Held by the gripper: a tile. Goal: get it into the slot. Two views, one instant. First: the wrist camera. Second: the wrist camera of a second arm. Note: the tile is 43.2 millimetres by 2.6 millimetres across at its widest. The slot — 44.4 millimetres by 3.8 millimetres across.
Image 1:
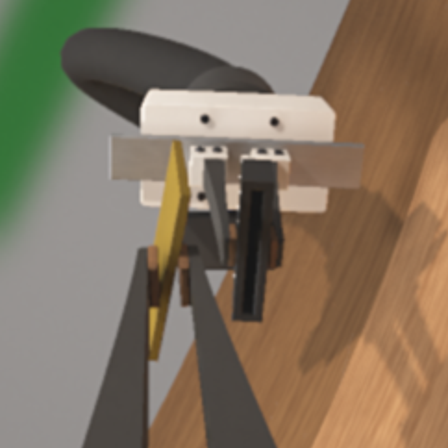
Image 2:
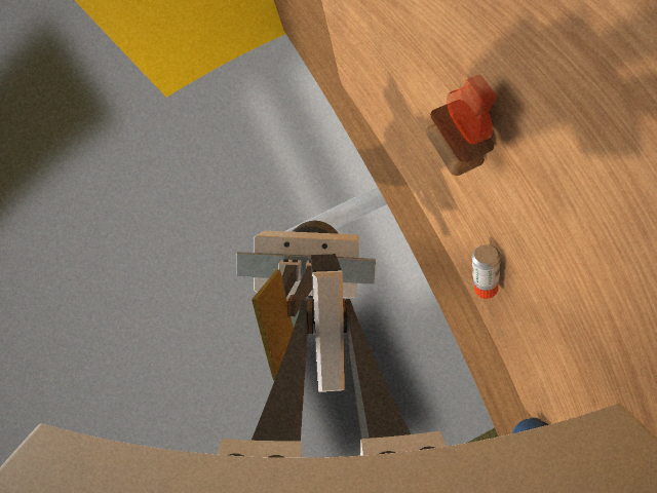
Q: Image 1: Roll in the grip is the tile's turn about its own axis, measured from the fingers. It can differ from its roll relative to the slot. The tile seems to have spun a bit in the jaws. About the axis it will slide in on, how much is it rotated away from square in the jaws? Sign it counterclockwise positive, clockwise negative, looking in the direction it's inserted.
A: -13°
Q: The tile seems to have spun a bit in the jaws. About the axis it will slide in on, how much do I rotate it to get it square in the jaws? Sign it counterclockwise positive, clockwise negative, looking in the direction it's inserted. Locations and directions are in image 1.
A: 13°
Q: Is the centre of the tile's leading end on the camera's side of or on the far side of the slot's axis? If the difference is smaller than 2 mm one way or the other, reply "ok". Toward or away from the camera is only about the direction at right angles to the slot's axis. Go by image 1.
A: camera's side
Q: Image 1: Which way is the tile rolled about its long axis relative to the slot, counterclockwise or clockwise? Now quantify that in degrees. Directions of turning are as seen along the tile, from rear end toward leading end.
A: clockwise, 9 degrees
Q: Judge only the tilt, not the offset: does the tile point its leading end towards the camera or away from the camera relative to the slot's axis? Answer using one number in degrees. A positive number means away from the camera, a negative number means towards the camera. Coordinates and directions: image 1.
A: +4
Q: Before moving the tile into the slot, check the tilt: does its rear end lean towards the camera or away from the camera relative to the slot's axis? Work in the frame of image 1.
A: towards
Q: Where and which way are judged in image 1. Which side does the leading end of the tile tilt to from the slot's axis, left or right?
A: left
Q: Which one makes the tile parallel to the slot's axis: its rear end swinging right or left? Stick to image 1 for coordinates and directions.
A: left
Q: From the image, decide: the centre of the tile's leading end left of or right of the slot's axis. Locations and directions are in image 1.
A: left
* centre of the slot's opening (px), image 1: (252, 255)
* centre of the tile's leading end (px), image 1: (164, 205)
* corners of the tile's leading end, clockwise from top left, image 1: (173, 138), (181, 140), (157, 268), (149, 266)
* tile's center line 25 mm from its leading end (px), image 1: (166, 232)
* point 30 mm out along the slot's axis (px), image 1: (253, 299)
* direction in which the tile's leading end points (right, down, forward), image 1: [-0.02, -0.27, 0.96]
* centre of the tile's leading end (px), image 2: (264, 342)
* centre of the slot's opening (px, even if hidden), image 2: (325, 309)
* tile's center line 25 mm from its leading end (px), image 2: (275, 322)
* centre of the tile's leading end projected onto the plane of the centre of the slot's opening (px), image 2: (264, 343)
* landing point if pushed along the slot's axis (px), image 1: (165, 203)
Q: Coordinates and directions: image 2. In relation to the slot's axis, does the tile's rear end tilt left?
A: no
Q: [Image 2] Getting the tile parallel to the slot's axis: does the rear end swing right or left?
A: left
